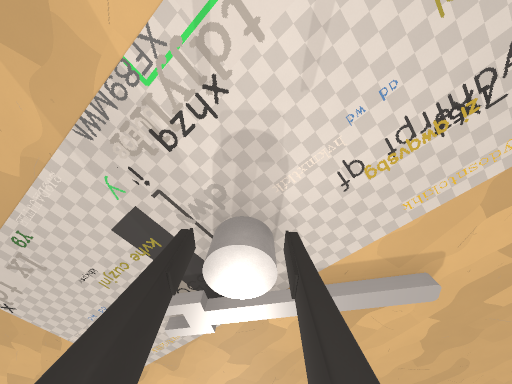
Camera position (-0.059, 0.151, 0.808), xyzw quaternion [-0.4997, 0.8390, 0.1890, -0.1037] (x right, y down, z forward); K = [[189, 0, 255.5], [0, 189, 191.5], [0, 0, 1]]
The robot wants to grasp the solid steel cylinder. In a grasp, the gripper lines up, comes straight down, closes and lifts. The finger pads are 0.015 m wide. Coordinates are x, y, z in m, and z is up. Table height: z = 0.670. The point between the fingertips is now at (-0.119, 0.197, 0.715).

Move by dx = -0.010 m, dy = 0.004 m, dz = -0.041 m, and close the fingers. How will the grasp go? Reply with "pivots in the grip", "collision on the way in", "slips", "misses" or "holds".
slips

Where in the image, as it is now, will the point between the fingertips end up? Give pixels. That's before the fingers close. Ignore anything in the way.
(246, 217)

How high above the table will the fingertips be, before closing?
0.004 m
